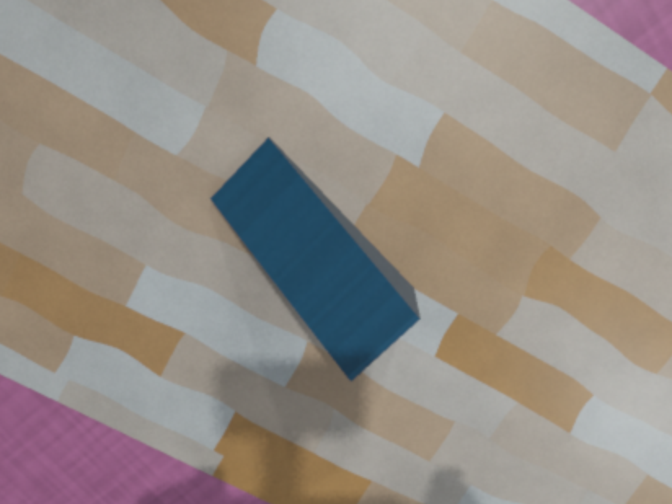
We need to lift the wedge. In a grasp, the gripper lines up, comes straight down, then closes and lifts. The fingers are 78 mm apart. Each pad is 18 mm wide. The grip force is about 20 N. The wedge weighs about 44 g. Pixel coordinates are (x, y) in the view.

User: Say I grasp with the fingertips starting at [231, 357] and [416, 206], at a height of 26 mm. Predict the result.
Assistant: It's held firmly, and lifts cleanly.
